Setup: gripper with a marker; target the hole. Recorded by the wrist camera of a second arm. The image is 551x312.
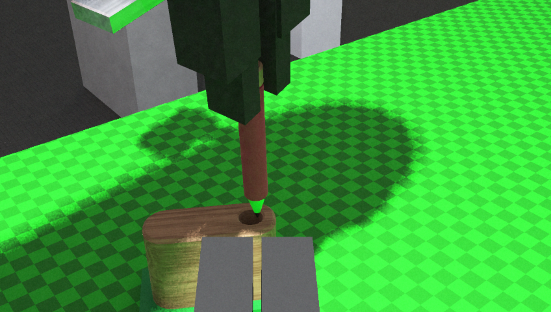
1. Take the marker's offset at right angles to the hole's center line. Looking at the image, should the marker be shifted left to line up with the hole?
Yes
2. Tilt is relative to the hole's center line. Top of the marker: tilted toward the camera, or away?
Toward
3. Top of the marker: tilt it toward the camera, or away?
Away
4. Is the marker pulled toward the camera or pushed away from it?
pulled
